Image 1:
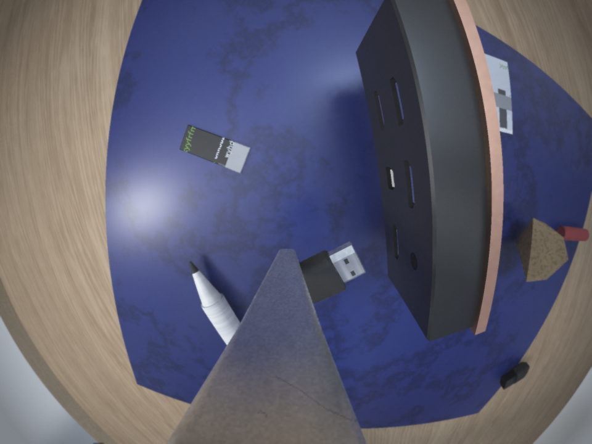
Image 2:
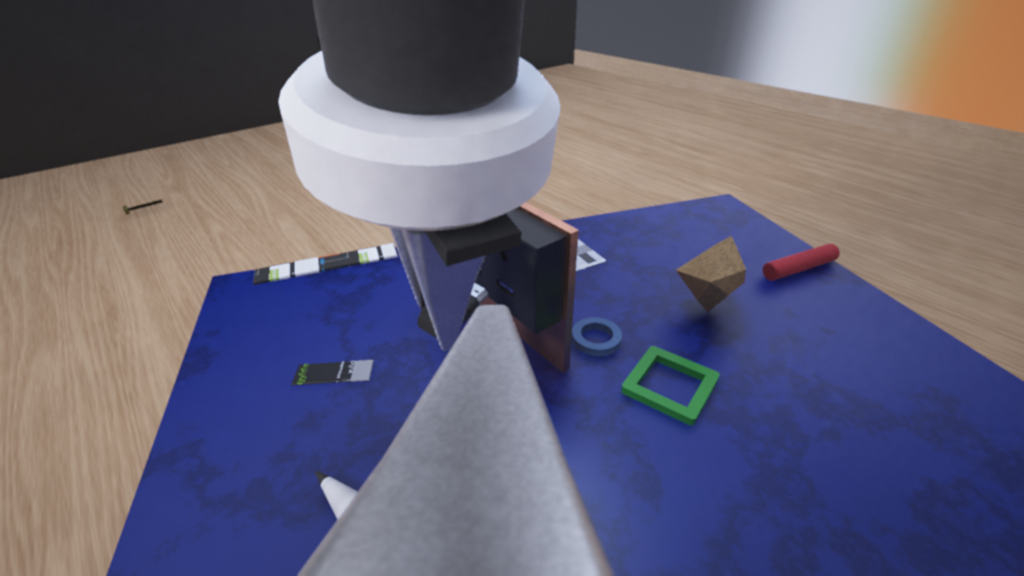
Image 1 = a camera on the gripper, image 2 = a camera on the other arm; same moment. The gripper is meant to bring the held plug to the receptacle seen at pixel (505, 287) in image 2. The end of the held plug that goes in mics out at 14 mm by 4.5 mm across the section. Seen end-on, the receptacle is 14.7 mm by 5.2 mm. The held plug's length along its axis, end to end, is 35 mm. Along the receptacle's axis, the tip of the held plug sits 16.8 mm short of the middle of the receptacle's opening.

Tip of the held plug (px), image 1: (359, 258)
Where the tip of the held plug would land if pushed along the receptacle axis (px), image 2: (504, 274)
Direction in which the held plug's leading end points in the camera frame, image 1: [0.87, -0.46, -0.17]
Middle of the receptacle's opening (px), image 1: (395, 242)
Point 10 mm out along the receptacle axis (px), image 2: (488, 295)
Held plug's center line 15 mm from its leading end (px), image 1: (321, 276)
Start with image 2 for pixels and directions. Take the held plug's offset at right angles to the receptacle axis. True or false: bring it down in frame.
True
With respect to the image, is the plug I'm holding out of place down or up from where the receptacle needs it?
up
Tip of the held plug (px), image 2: (476, 287)
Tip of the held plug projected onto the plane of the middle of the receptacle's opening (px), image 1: (402, 249)
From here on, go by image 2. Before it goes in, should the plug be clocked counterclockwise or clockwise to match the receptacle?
counterclockwise
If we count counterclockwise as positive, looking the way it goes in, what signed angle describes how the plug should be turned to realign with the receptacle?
11°
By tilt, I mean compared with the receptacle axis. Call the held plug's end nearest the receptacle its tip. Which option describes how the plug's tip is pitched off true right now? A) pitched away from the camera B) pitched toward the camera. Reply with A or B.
A
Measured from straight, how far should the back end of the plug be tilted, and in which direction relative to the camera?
14°, away from the camera
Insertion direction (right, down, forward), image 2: [0.79, -0.37, 0.49]
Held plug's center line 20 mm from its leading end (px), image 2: (449, 310)
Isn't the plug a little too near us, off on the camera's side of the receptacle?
Yes
